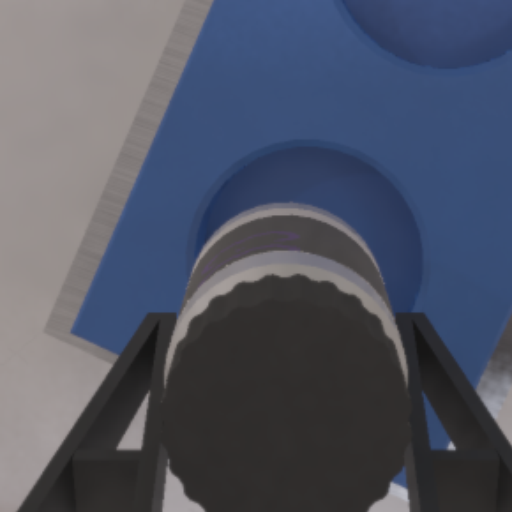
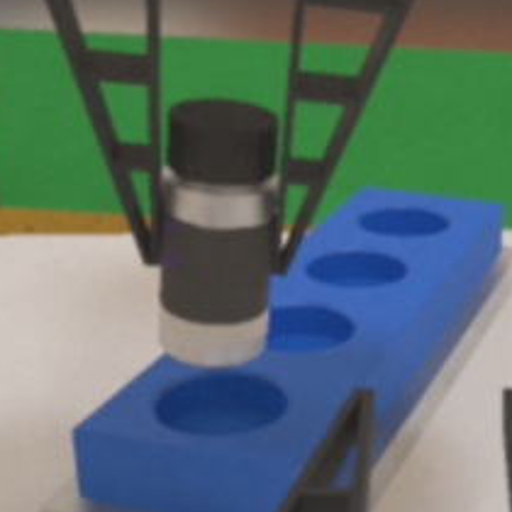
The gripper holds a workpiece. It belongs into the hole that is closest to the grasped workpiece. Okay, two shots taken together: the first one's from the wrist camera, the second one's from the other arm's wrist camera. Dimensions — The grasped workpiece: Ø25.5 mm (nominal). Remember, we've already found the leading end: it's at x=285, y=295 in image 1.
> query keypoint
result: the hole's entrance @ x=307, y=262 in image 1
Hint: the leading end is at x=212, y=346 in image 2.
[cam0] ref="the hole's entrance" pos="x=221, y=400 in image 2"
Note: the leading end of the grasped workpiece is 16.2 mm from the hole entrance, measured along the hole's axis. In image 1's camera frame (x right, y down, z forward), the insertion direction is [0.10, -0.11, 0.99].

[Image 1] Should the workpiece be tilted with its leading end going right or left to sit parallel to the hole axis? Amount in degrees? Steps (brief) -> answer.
Leading end at x=285, y=295
50 mm back along its center line: x=285, y=399
If it were straight, that would be at x=236, y=372
The difference has a component of 49.3 px right
At about 9.9 px/mm, that's 49.3 / 9.9 = 5.0 mm
Its rear end leans asin(5.0 / 50) = 6° that way, so its leading end points left
So: Right, 6 deg

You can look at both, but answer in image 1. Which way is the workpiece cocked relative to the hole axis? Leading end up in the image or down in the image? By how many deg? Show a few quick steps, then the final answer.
Leading end at x=285, y=295
50 mm back along its center line: x=285, y=399
If it were straight, that would be at x=236, y=372
The difference has a component of 26.7 px down in the image
At about 9.79 px/mm, that's 26.7 / 9.79 = 2.7 mm
Its rear end leans asin(2.7 / 50) = 3° that way, so its leading end points up in the image
So: Up, 3 deg

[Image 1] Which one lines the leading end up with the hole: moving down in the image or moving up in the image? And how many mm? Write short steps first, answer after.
Leading end at x=285, y=295, hole at x=307, y=262
Gap along the axis ≈ 16.2 mm
Pushed straight in, it lands at x=297, y=277
Its miss has a component of 15.8 px down in the image
Scale that way ≈ 6.97 px/mm
Offset = 15.8 / 6.97 = 2.3 mm
So: Up, 2.3 mm
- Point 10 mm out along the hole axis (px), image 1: x=301, y=272
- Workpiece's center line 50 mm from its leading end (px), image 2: x=222, y=149
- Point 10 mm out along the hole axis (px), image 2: x=219, y=364
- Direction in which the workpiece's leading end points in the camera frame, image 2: [-0.14, 0.88, 0.45]
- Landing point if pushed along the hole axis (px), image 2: x=215, y=405

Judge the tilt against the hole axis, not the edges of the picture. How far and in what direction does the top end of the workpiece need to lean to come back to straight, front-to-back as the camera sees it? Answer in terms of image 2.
4° away from the camera

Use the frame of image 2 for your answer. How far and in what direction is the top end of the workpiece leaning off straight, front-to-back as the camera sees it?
4° toward the camera
